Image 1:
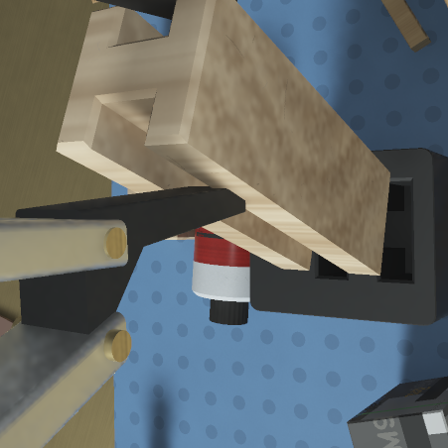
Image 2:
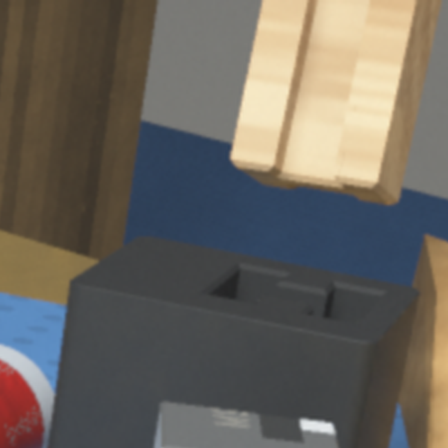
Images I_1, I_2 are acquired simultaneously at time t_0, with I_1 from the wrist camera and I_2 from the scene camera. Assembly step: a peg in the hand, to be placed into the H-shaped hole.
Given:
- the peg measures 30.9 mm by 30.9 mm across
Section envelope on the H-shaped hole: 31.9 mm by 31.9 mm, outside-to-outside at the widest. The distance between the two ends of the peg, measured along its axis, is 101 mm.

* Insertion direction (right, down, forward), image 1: [0.55, 0.06, 0.83]
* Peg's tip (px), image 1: [336, 223]
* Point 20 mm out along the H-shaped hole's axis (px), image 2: [311, 199]

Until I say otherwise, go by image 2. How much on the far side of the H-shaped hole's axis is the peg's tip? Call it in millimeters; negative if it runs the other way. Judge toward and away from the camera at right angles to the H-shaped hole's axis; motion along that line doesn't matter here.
2.2
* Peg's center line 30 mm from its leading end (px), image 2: [345, 42]

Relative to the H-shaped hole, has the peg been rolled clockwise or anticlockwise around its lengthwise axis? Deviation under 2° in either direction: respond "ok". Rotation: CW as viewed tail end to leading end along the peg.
ok

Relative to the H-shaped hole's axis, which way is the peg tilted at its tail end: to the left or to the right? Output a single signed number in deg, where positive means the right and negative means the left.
2
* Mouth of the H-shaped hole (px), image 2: [295, 292]
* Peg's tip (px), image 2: [315, 186]
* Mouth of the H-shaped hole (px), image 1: [361, 229]
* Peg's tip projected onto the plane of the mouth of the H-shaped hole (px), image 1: [361, 223]
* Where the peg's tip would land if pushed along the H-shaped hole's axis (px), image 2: [296, 290]
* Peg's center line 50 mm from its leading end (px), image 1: [259, 164]

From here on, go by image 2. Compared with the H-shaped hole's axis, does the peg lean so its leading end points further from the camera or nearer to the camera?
Nearer

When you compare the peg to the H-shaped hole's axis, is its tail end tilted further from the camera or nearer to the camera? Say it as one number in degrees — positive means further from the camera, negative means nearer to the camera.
16
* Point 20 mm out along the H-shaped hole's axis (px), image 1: [340, 230]
